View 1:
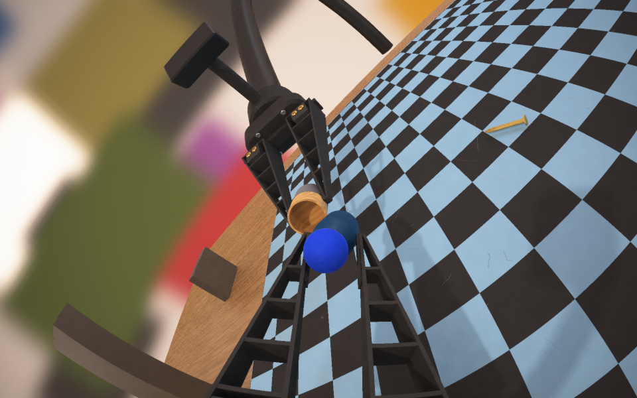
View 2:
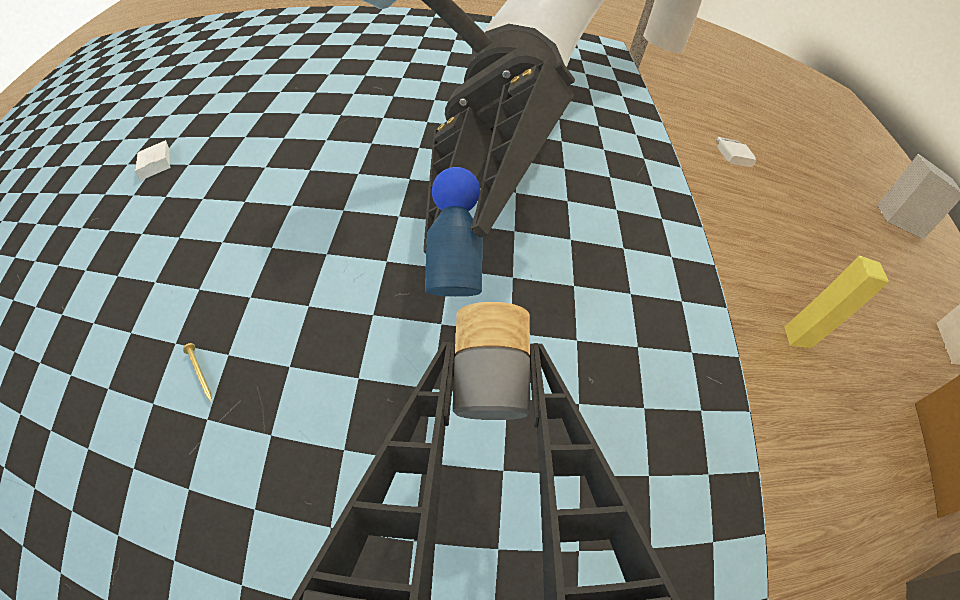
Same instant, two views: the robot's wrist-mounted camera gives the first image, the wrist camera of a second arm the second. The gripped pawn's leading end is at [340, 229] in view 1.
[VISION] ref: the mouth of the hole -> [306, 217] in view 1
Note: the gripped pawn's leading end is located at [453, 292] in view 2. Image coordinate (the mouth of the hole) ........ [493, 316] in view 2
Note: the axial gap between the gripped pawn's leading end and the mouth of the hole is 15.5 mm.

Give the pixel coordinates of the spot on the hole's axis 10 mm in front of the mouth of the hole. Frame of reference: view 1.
[305, 223]

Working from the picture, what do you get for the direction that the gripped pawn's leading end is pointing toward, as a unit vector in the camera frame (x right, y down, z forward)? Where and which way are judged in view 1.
[0.21, -0.12, 0.97]

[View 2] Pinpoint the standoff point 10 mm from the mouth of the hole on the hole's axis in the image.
[493, 290]

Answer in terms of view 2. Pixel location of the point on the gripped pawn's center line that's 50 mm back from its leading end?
[456, 179]

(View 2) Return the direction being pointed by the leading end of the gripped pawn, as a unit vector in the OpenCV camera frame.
[-0.01, 0.99, -0.15]

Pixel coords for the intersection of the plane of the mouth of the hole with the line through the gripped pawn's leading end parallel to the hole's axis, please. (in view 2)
[451, 328]

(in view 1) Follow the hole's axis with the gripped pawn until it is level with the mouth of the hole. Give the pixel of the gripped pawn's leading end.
[339, 218]

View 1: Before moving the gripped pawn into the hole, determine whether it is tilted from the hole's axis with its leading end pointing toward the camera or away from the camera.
away

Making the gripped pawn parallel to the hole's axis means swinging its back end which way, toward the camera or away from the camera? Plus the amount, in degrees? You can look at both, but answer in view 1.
away, 10.9°

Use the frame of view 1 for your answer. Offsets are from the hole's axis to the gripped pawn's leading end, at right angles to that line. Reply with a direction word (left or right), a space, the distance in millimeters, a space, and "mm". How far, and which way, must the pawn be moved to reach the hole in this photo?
left 21.7 mm

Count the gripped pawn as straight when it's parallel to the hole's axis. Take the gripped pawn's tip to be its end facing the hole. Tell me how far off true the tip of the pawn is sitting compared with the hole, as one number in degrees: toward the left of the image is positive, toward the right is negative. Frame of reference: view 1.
-10.5°
